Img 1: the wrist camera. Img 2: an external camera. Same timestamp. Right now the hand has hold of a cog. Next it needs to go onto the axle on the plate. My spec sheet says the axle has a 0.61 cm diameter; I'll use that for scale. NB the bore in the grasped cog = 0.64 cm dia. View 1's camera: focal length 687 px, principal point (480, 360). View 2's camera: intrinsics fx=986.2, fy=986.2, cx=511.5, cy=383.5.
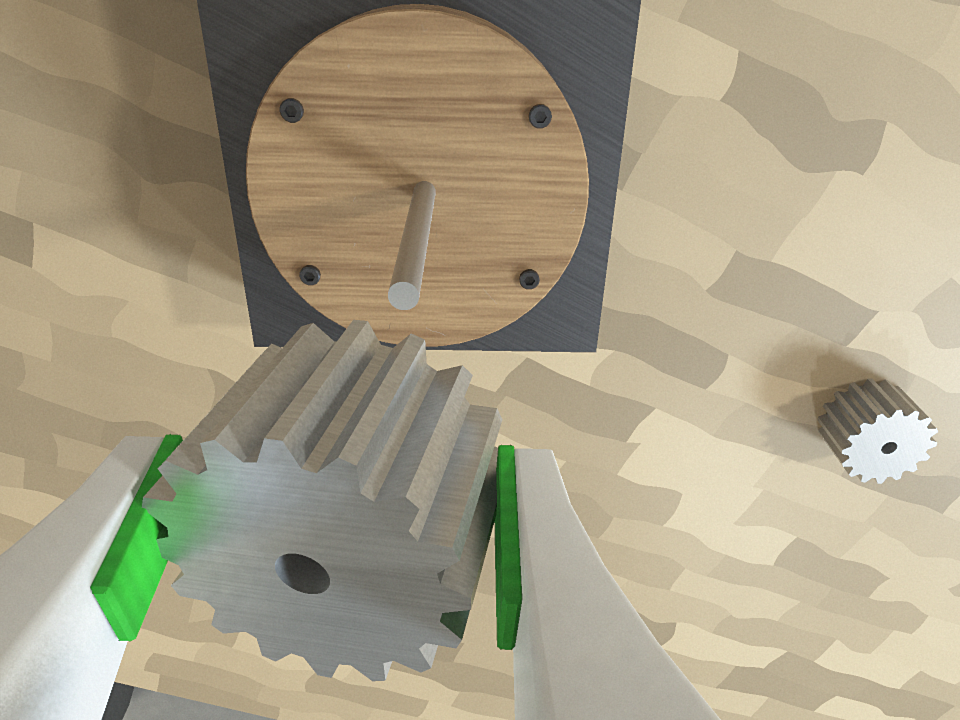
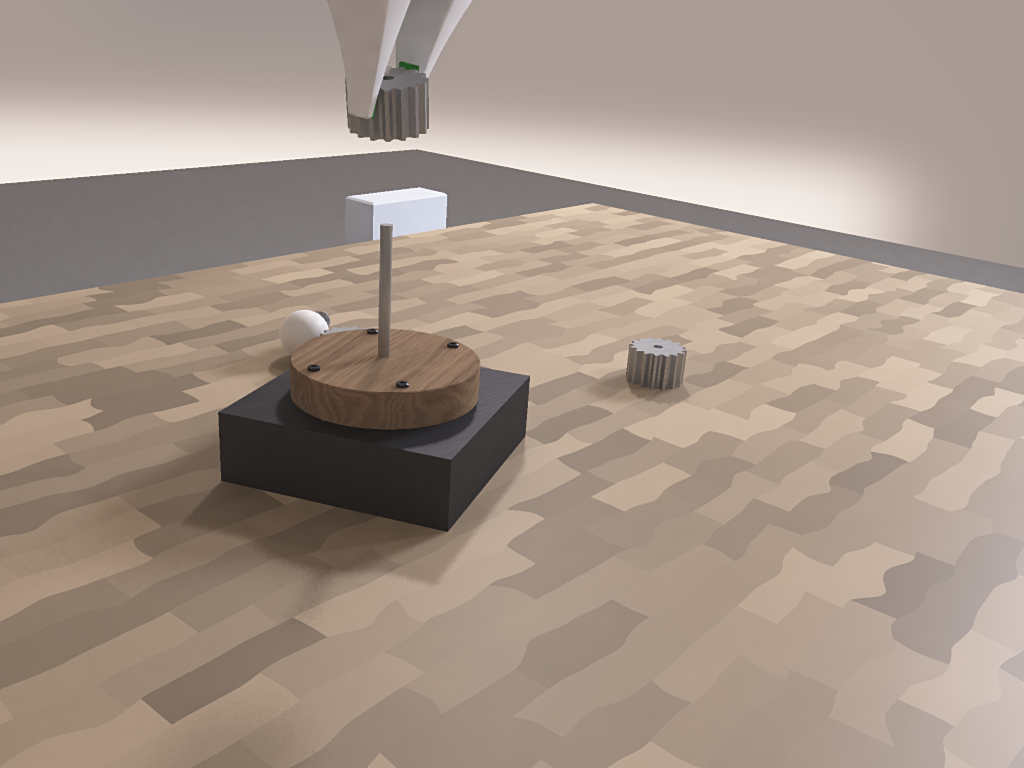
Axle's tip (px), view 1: (403, 296)
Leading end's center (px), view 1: (374, 440)
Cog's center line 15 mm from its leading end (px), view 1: (331, 519)
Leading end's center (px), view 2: (388, 127)
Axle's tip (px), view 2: (386, 224)
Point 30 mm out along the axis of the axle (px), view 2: (387, 161)
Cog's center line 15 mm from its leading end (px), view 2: (387, 95)
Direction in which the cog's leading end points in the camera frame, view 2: [-0.03, 0.83, 0.55]
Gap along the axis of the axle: 45.5 mm
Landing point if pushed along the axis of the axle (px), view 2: (386, 224)
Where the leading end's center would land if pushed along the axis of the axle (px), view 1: (403, 296)

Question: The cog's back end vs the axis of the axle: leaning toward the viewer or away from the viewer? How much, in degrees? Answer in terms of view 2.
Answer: Toward, 12°

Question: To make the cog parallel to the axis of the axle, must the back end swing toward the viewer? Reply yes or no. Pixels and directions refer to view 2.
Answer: No

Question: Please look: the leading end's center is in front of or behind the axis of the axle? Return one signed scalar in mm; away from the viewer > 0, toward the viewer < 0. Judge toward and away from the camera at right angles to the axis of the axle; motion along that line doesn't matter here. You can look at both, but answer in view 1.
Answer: 0.0
